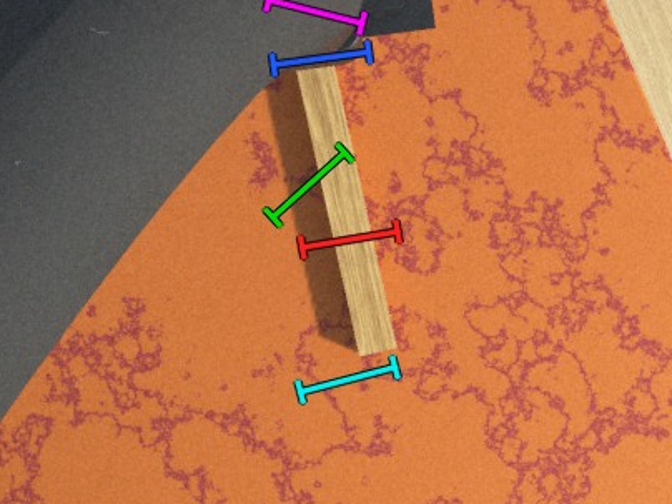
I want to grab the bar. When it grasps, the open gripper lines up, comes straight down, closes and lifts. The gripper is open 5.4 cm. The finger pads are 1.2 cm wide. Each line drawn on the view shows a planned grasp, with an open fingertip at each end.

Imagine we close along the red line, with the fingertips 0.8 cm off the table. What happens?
It's held firmly, and lifts cleanly.
